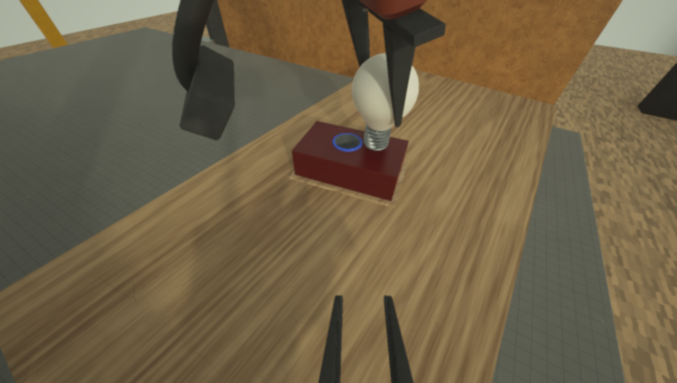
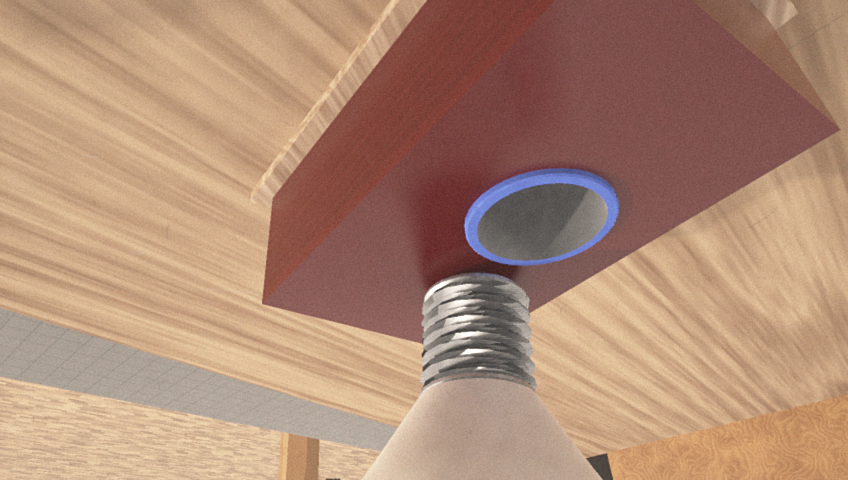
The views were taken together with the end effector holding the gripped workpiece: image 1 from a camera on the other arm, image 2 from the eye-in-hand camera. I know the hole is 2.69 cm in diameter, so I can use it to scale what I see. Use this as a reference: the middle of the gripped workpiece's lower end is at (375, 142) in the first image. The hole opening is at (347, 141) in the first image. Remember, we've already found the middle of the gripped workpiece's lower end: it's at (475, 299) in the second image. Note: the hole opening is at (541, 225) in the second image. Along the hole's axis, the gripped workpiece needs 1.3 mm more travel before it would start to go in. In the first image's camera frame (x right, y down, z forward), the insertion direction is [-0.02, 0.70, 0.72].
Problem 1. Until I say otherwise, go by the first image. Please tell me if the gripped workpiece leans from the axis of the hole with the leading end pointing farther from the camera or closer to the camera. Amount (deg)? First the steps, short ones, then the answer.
If it were straight, the gripped workpiece would be seen about 56° from end-on
It's seen about 50° from end-on
Its back end leans 56 - 50 = 6° closer to the camera, so its leading end points farther from the camera
Final answer: Farther, 6 degrees
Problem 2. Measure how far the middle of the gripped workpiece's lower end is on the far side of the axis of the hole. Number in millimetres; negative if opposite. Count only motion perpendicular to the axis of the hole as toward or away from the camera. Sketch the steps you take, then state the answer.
The first image: leading end at (375, 142), hole at (347, 141)
The second image: leading end at (475, 299), hole at (541, 225)
Let g be the gap along the axis, d the offset away from the first image's camera, and s the offset to the right in the first image
s ≈ 29.9 mm
In the first image it looks -0.4 mm out along the axis: 0.82 g + 0.56 d - 0.04 s = -0.4
In the second image it looks -19.2 mm across the axis (right is positive): 0.78 d - 0.63 s = -19.2
Solving: g = 1.3 mm, d = -0.5 mm
Final answer: -0.5
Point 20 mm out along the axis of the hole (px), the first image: (348, 124)
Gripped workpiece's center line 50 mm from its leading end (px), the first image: (382, 99)
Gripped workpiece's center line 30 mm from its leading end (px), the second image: (478, 420)
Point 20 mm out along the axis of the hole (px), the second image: (560, 311)
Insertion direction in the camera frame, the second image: [-0.07, -0.82, 0.57]
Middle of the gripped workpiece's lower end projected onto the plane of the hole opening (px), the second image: (474, 294)
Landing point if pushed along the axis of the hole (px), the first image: (375, 143)
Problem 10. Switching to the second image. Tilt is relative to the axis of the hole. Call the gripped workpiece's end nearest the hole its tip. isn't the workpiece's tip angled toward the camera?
no
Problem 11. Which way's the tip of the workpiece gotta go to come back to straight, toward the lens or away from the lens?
Toward
